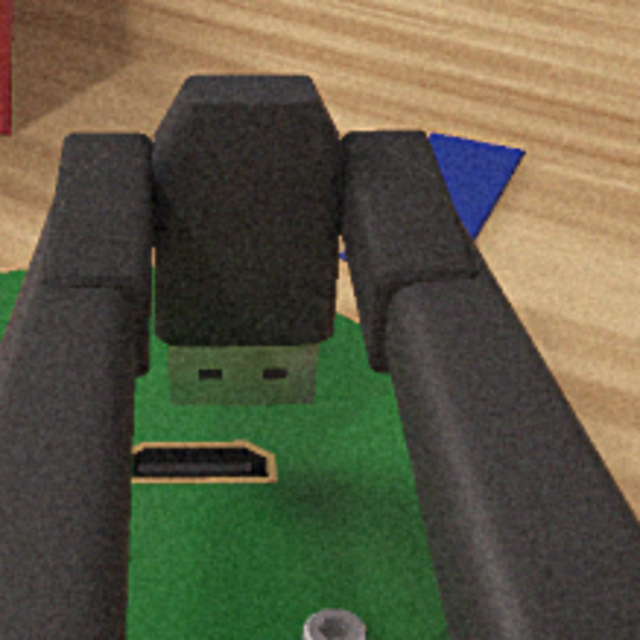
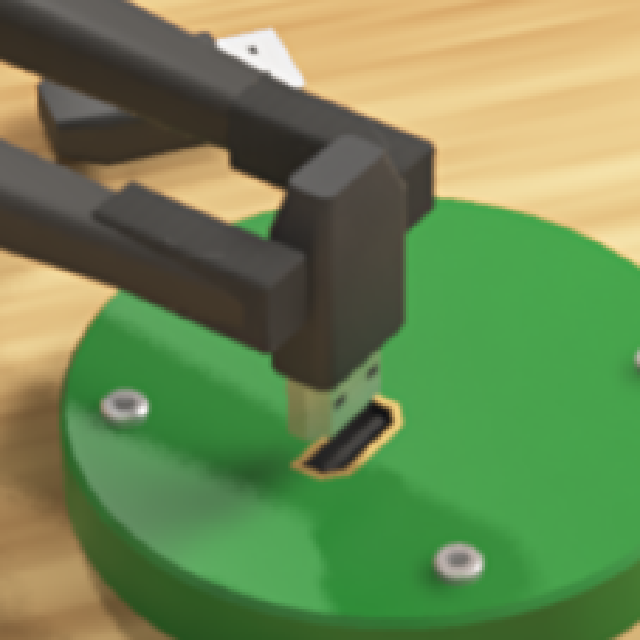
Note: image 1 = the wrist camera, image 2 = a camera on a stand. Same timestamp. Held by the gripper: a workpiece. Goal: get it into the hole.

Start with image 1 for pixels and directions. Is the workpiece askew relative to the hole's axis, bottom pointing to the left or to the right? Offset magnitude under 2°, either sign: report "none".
none
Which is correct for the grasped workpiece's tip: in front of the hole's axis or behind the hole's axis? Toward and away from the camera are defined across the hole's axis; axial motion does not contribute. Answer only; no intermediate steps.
Behind
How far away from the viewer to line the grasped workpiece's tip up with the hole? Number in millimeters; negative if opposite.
-1.4
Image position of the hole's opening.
x=195, y=462
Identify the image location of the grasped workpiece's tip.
x=240, y=393
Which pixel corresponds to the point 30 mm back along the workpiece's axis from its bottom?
x=248, y=130
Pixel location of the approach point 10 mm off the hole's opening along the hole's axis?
x=196, y=388
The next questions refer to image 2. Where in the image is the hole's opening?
x=353, y=439
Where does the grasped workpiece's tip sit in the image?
x=339, y=408
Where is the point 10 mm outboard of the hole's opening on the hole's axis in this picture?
x=352, y=372
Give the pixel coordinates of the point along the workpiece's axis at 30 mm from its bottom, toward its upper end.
x=337, y=197
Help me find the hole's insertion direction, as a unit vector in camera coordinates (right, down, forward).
[0.01, 0.82, 0.57]
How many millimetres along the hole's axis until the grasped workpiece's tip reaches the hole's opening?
8.3 mm
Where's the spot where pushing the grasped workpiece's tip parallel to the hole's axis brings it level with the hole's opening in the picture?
x=340, y=463
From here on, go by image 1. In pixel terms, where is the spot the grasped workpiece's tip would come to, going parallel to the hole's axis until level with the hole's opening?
x=238, y=454
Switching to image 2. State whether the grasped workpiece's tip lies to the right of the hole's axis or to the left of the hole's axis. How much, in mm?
Left, 1.5 mm
